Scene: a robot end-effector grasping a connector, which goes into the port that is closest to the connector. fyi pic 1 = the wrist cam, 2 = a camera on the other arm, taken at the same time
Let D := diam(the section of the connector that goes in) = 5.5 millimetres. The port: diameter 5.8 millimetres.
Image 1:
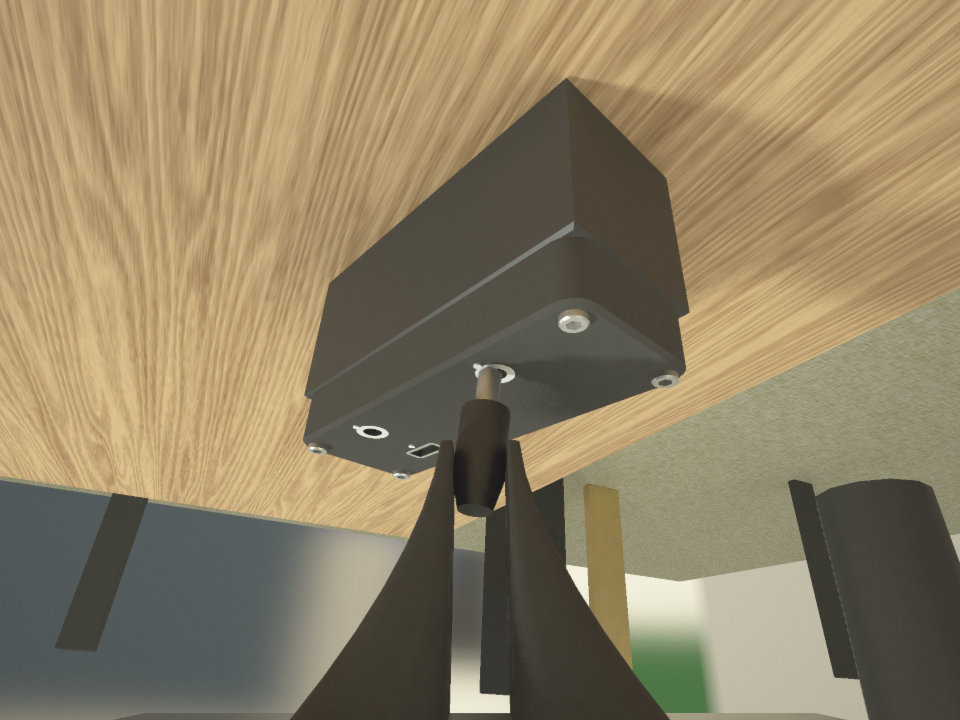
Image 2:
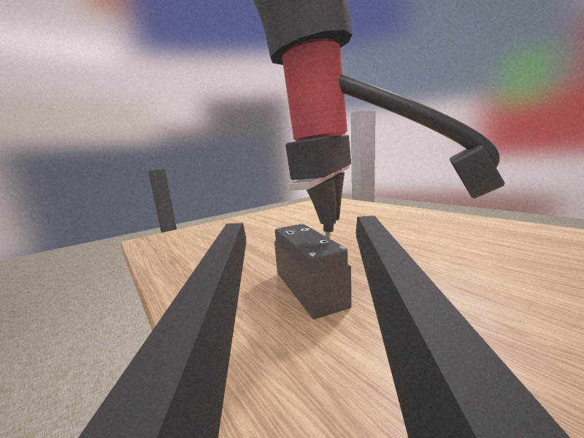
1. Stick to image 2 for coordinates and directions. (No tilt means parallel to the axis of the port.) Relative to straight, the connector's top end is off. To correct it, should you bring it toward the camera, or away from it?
toward
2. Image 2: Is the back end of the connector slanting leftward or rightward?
It slants rightward.
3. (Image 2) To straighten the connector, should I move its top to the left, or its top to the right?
Top to the left
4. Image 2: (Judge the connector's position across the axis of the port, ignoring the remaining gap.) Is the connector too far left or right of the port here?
right
